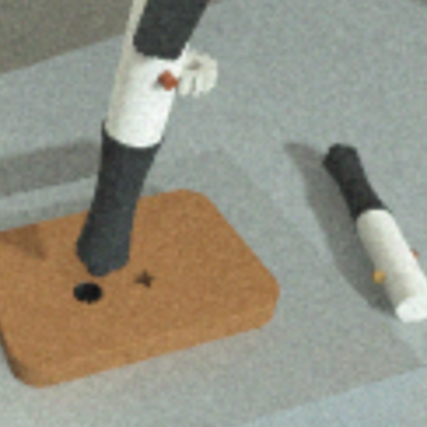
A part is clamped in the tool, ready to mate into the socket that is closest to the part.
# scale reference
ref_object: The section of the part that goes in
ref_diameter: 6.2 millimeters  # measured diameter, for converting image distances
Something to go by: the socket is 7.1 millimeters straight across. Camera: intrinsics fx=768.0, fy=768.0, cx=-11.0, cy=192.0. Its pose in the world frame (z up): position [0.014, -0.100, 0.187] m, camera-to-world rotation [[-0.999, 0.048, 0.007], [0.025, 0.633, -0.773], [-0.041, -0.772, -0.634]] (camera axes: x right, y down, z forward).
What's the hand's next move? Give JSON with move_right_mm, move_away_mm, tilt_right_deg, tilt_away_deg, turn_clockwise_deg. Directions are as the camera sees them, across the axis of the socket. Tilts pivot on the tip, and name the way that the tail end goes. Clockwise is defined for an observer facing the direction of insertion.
{"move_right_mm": -2.0, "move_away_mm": 3.4, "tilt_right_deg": -7, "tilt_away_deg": 1, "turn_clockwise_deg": 0}
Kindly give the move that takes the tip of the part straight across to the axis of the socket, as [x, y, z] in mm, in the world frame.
[1.3, -3.7, 0.0]
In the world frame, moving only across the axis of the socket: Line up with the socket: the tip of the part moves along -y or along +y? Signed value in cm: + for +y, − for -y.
-0.37
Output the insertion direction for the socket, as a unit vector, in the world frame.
[0.00, 0.00, -1.00]
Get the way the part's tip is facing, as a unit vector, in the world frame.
[0.12, -0.04, -0.99]
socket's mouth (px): [87, 292]
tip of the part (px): [97, 268]
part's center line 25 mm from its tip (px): [117, 190]
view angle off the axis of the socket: 43.3 deg
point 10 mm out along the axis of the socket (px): [89, 264]
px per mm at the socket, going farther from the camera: 2.9
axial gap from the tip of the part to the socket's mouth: 1.21 cm
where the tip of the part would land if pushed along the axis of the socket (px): [95, 302]
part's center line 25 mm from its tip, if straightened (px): [103, 187]
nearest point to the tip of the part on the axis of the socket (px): [89, 258]
